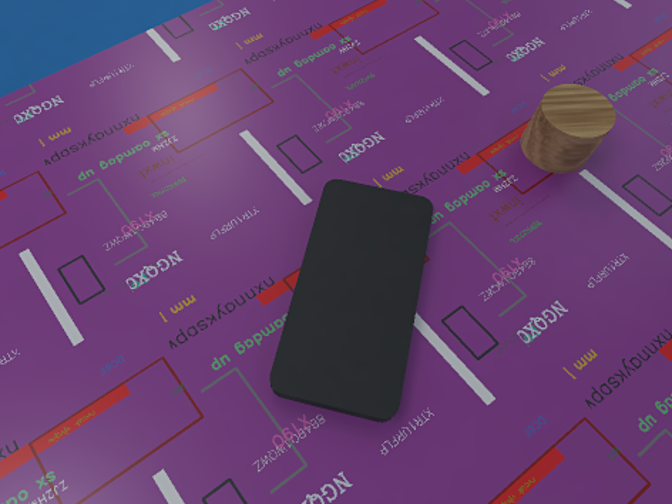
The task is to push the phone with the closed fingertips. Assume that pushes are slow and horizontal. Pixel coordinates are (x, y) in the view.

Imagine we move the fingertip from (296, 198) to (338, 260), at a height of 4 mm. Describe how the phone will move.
It slides, and turns clockwise by about 15° (seen from above).
